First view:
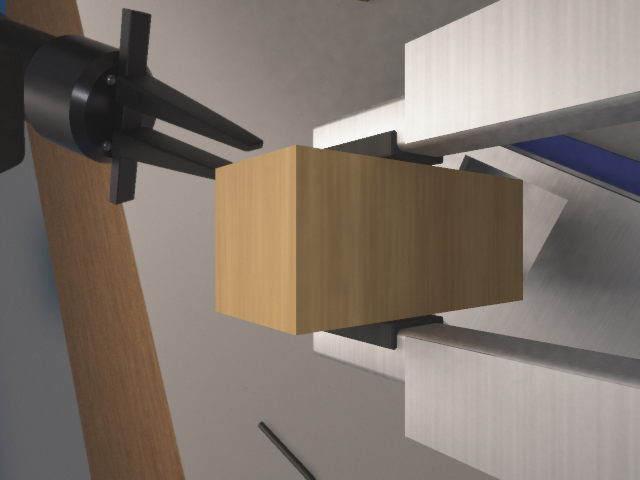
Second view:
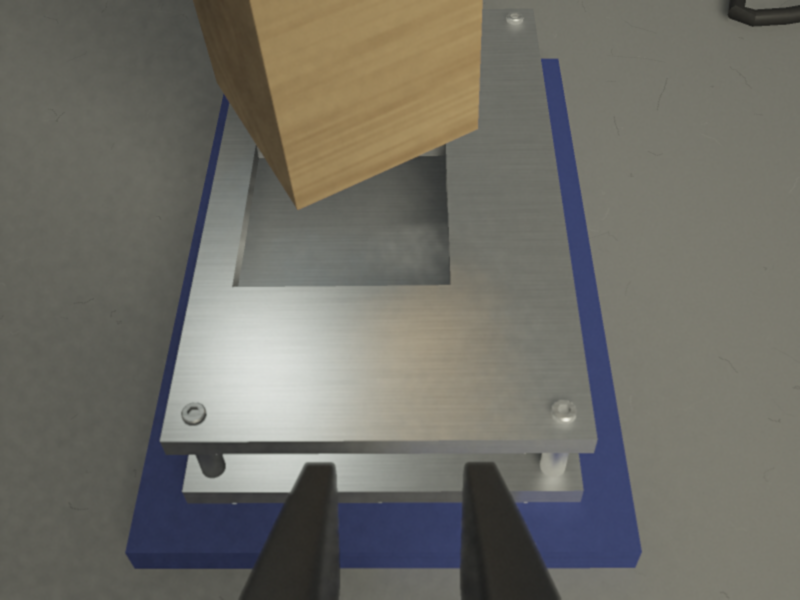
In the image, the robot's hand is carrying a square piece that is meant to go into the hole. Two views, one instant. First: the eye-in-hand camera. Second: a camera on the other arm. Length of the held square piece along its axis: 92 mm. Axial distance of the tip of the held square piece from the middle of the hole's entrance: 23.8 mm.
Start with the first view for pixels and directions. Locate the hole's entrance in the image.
(487, 226)
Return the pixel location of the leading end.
(470, 239)
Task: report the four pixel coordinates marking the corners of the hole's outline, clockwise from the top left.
(465, 154), (567, 200), (511, 302), (425, 246)
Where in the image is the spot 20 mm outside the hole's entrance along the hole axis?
(462, 229)
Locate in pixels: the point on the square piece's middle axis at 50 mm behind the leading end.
(372, 239)
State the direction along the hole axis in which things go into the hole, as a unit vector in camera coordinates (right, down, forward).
[0.73, -0.08, 0.68]
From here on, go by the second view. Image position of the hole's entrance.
(346, 208)
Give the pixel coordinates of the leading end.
(343, 105)
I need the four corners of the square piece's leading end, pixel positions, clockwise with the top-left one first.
(216, 82), (383, 14), (477, 128), (297, 210)
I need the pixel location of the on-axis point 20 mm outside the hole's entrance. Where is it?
(339, 139)
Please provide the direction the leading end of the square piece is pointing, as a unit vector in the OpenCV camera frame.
[0.05, 0.54, 0.84]
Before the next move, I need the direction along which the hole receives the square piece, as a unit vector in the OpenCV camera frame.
[0.03, 0.64, 0.77]
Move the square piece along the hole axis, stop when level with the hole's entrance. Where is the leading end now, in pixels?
(351, 189)
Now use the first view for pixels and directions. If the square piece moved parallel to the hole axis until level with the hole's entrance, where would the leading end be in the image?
(499, 235)
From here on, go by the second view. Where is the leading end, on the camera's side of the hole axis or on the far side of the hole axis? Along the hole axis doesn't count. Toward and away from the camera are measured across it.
Far side
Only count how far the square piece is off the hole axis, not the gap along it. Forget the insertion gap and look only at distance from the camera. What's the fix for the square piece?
Move it toward the camera.
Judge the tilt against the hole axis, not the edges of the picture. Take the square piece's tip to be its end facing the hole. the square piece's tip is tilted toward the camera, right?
no
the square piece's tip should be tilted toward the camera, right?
yes
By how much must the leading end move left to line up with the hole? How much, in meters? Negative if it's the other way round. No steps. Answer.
0.0016
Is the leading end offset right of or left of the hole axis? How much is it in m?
Right, 0.0016 m
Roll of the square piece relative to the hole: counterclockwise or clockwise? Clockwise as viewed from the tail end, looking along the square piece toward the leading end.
Counterclockwise
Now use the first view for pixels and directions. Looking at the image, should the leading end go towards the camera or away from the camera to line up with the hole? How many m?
Away, 0.0046 m
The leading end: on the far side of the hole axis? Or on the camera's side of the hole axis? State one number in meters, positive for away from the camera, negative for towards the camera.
-0.0046
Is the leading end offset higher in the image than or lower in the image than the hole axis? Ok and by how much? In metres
Lower, 0.0043 m
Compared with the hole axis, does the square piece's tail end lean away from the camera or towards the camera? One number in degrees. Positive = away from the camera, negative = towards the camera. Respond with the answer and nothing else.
5
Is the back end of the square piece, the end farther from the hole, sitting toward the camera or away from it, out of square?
Away from it
